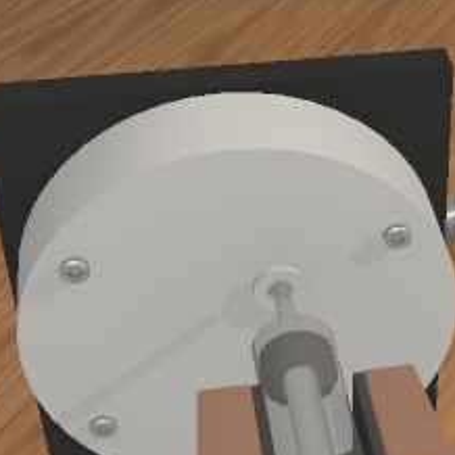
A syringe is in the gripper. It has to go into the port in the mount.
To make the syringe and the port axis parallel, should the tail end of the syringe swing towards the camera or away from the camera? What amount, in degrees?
Away, 1 degree
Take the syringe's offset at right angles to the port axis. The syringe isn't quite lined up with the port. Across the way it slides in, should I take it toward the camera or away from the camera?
away
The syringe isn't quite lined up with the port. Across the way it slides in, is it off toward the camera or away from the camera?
toward
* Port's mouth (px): (280, 291)
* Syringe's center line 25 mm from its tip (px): (296, 361)
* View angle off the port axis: 40 degrees
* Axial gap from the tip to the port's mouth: 1.9 mm
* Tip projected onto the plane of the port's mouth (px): (279, 280)
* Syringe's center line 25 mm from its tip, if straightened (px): (296, 363)
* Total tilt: 1 degree
